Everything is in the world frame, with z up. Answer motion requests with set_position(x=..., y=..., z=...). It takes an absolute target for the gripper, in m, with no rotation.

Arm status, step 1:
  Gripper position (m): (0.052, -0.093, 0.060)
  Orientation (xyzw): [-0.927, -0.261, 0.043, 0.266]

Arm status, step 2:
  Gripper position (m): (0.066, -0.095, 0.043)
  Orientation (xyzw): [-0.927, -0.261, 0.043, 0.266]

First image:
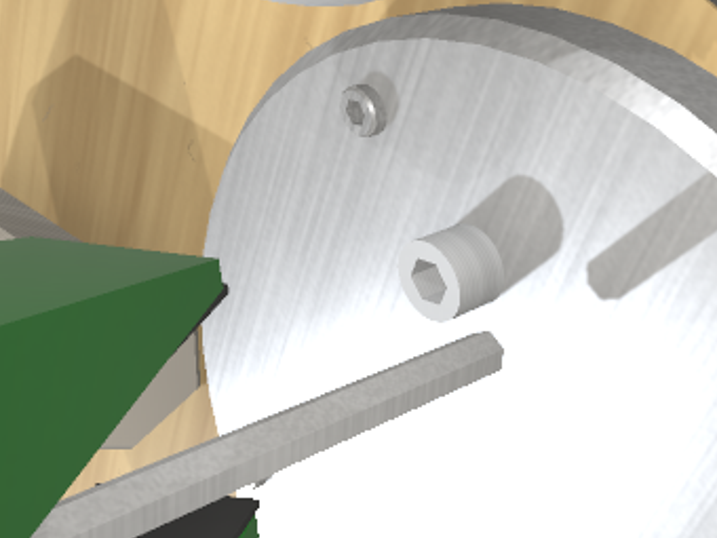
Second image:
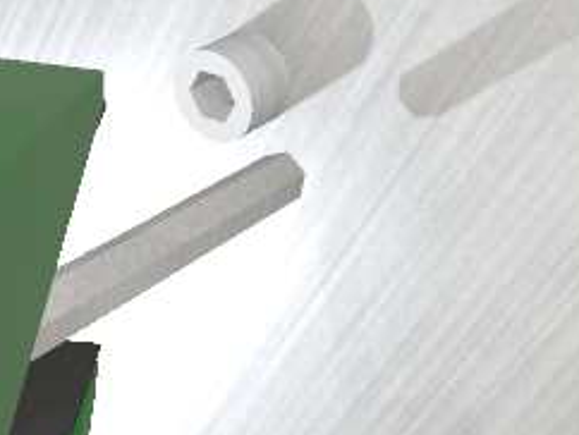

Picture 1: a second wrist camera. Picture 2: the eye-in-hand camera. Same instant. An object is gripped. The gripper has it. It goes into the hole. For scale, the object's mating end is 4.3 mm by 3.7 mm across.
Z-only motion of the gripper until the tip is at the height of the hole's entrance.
set_position(x=0.066, y=-0.095, z=0.043)
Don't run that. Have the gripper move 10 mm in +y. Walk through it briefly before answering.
Now at (0.066, -0.095, 0.043)
Move by (0.000, 0.010, 0.000)
x: 0.066 + 0.000 = 0.066
y: -0.095 + 0.010 = -0.085
z: 0.043 + 0.000 = 0.043
Answer: set_position(x=0.066, y=-0.085, z=0.043)
